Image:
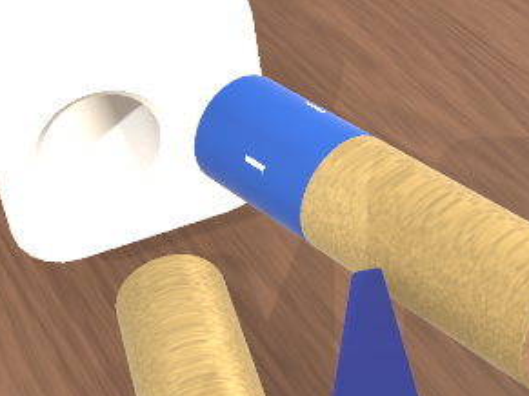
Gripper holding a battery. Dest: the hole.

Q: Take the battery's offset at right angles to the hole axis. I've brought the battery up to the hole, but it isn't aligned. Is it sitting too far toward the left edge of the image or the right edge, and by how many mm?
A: The right edge, 20.4 mm

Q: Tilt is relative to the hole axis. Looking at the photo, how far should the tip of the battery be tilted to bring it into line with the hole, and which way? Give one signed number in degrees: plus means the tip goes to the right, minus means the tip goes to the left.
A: 21°

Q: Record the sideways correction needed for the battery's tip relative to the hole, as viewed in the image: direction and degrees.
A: Right, 21°

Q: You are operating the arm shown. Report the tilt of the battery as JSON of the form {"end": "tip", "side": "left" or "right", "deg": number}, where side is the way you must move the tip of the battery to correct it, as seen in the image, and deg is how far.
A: {"end": "tip", "side": "right", "deg": 21}
